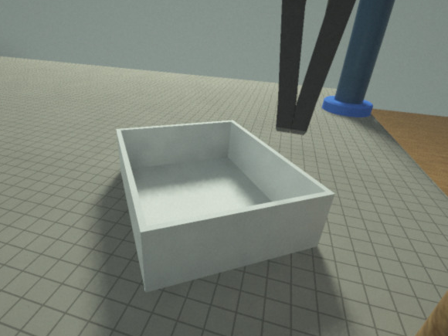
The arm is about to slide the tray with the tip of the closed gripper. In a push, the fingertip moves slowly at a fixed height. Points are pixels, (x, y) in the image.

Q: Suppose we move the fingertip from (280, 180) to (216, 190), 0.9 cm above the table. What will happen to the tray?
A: It slides along with almost no turn.
